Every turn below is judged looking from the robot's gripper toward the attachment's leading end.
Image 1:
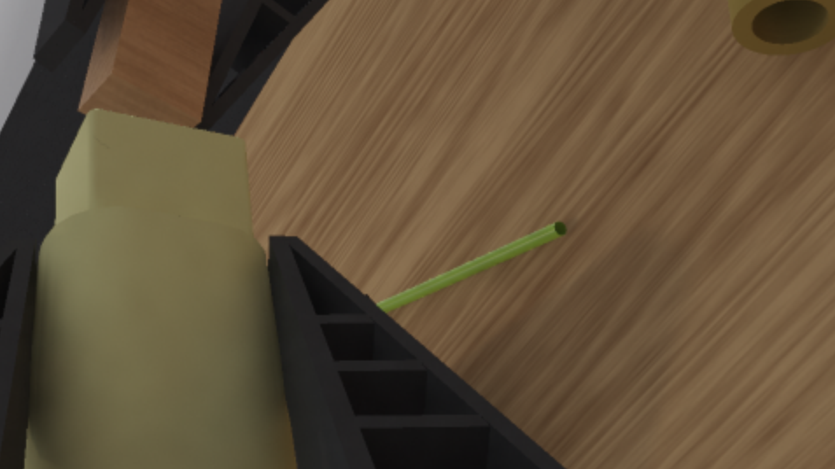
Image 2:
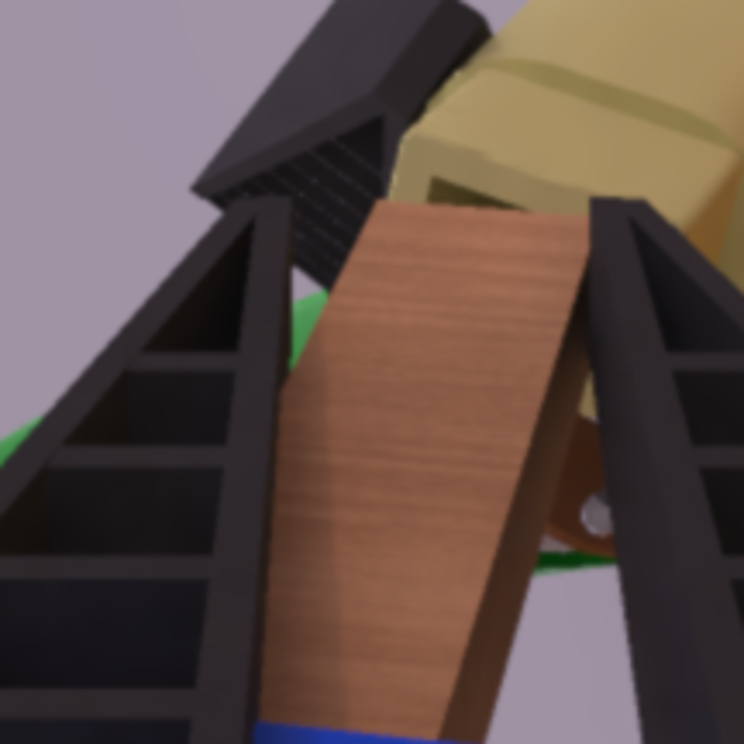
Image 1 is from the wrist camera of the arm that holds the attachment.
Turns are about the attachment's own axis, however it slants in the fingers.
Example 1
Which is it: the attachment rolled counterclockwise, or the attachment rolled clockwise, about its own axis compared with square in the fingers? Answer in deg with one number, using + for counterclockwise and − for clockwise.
-18
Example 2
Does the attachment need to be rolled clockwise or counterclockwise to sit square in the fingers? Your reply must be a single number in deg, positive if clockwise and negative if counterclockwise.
-18
